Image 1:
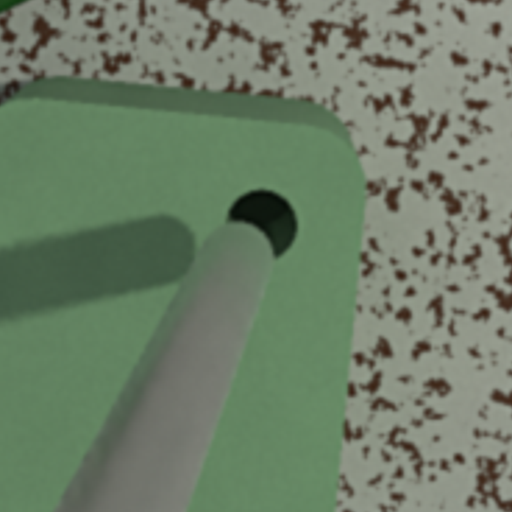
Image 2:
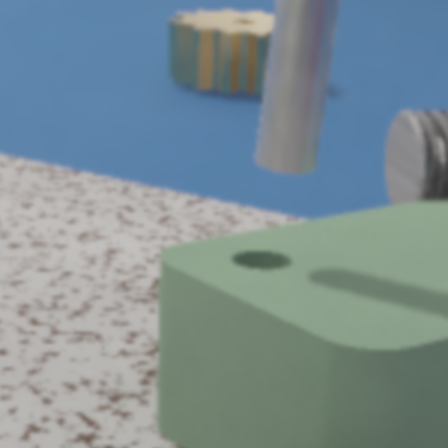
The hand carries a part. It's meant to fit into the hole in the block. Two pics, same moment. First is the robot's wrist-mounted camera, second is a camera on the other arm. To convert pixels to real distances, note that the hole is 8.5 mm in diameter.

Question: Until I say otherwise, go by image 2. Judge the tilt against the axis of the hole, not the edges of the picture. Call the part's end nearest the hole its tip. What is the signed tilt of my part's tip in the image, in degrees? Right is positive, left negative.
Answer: -5°

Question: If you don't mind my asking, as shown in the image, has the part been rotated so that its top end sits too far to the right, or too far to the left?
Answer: Its top end sits 5° too far to the right.

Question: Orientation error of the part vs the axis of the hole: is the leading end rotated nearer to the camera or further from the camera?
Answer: Further

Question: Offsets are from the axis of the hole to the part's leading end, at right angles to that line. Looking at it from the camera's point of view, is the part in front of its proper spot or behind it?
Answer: front

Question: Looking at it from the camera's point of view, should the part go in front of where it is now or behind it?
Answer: behind
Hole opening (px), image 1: (261, 225)
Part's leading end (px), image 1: (236, 259)
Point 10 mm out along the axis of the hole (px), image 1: (261, 243)
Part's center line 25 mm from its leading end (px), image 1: (207, 323)
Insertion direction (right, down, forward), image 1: [0.00, 0.00, 1.00]
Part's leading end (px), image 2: (285, 164)
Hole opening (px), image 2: (261, 260)
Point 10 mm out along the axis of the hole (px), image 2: (265, 188)
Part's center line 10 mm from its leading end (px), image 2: (295, 90)
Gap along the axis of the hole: 14 mm
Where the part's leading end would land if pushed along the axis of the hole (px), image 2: (280, 263)
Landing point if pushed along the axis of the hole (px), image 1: (238, 233)
